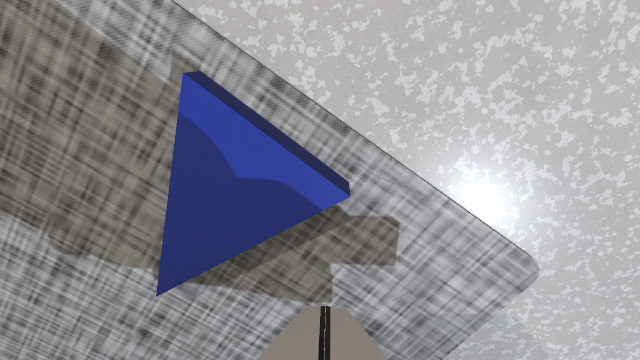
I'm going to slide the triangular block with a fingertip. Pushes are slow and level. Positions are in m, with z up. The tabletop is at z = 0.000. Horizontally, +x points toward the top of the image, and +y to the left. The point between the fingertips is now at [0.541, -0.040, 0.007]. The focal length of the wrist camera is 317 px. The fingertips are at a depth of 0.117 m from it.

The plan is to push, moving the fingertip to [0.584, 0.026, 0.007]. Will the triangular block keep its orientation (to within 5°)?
No.
